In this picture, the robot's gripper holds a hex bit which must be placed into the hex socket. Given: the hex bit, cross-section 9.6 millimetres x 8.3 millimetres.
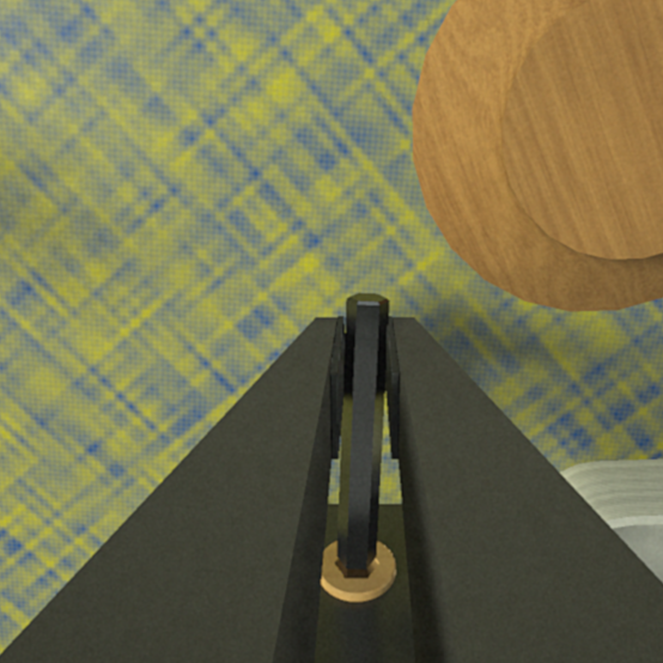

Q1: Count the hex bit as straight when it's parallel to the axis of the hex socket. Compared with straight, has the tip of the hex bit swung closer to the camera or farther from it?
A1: closer
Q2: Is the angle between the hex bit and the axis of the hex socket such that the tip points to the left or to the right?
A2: left
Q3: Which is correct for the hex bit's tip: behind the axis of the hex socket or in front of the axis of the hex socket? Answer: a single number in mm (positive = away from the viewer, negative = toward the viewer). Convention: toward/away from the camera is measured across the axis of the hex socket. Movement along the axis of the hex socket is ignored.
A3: -2.2
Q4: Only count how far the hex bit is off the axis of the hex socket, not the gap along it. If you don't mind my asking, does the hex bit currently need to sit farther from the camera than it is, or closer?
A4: farther
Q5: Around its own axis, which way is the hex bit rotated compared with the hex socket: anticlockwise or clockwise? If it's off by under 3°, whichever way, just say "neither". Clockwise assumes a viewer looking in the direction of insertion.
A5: neither
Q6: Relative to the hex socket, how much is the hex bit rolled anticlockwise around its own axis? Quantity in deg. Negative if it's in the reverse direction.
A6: 0
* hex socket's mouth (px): (356, 563)
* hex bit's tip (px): (356, 558)
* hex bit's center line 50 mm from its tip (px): (365, 360)
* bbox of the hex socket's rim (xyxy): [336, 549, 376, 577]
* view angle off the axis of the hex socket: 48°
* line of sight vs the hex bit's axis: 51°
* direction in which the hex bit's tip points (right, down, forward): [-0.04, 0.98, 0.18]
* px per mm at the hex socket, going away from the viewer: 3.1
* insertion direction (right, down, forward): [0.00, 0.97, 0.24]
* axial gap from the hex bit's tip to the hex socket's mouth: 3.3 mm
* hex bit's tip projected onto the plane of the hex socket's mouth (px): (356, 570)
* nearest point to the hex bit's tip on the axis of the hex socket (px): (356, 551)
